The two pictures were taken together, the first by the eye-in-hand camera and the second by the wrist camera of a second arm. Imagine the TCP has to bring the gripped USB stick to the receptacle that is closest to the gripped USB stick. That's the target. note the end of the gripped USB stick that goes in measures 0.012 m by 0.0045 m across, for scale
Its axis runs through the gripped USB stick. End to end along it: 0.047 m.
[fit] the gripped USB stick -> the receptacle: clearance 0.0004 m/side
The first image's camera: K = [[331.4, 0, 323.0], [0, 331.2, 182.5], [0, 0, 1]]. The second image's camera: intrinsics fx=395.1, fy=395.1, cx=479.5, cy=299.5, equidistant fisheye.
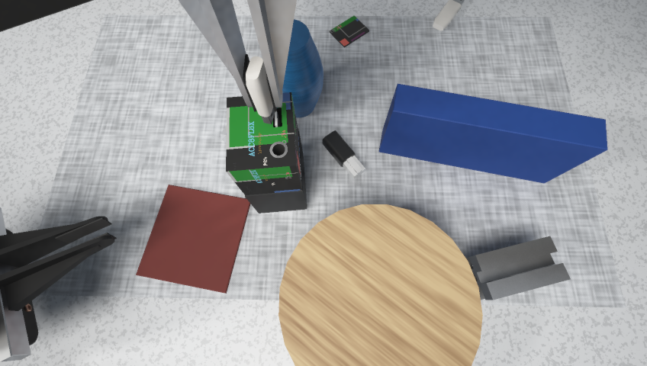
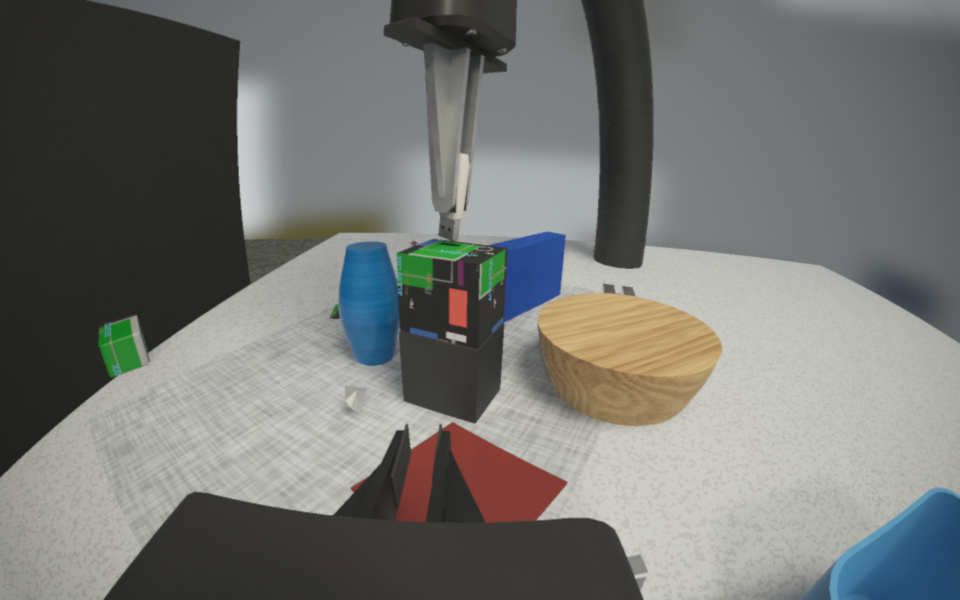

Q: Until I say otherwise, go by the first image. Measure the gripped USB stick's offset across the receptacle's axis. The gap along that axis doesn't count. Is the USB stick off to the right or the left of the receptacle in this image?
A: The left

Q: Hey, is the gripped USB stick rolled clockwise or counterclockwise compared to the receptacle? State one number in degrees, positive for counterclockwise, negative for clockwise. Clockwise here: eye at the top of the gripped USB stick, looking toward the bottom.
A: -19

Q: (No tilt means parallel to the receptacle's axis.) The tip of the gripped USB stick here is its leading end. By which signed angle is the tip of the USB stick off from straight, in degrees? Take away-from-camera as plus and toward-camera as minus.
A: +7°

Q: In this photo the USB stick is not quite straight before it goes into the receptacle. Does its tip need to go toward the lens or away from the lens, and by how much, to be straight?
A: Toward the lens, 7°

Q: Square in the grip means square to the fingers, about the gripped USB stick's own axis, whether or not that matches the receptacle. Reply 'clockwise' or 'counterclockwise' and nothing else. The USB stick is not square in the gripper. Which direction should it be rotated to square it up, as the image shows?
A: counterclockwise

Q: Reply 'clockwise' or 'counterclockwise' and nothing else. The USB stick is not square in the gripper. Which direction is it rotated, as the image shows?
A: clockwise
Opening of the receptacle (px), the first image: (277, 117)
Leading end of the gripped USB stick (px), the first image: (270, 114)
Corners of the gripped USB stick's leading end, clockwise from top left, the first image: (269, 103), (277, 105), (271, 124), (263, 122)
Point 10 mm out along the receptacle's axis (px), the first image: (274, 108)
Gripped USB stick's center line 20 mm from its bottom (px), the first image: (264, 97)
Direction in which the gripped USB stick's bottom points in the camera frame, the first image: [-0.01, 0.22, 0.98]
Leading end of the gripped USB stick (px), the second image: (447, 238)
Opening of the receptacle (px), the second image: (450, 244)
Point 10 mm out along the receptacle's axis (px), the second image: (450, 227)
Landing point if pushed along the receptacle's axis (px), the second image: (447, 245)
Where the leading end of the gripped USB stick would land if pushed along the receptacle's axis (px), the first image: (271, 118)

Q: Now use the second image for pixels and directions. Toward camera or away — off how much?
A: 3 mm toward the camera.
